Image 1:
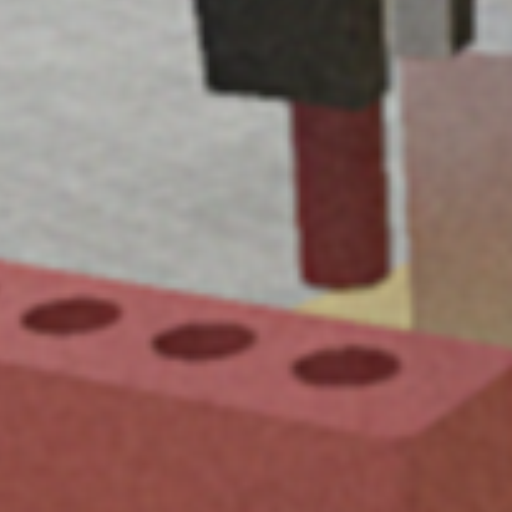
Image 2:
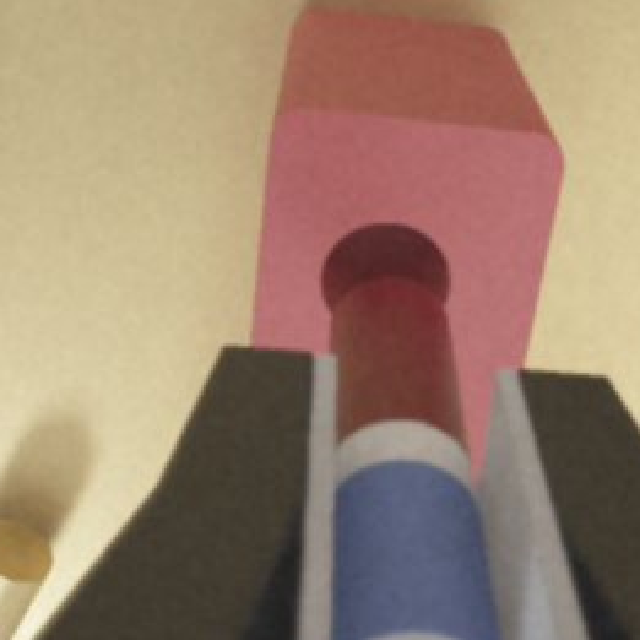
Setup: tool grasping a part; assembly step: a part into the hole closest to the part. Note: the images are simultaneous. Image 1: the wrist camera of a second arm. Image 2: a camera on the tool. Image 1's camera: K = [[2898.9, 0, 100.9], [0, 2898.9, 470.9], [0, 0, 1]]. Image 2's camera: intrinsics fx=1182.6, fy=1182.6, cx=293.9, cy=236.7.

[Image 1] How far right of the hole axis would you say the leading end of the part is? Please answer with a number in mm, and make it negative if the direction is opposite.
1
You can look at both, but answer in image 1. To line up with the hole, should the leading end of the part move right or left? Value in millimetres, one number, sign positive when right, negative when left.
-1
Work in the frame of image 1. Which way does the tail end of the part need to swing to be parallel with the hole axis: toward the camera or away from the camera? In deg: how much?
0°
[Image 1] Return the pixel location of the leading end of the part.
x=346, y=277
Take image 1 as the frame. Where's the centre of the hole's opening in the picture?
x=346, y=366
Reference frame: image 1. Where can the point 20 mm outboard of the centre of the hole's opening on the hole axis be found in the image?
x=337, y=197
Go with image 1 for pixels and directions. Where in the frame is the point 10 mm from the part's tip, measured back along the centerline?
x=341, y=191
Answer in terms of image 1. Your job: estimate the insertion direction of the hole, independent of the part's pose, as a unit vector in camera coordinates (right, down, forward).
[0.09, 0.91, 0.41]
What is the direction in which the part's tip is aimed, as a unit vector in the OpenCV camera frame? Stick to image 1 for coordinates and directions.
[0.09, 0.91, 0.41]
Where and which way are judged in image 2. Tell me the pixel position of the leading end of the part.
x=389, y=329
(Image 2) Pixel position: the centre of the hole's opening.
x=385, y=282
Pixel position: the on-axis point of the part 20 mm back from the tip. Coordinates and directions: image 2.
x=397, y=459
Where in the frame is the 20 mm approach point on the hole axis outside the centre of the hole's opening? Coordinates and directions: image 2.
x=392, y=389
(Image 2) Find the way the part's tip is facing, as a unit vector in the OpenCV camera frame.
[0.04, -0.40, 0.92]
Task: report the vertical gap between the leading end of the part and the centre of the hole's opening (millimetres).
11 mm
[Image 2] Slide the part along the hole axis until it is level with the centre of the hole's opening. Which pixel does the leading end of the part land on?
x=385, y=277
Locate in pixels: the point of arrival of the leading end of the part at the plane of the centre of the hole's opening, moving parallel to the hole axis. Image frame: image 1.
x=351, y=367
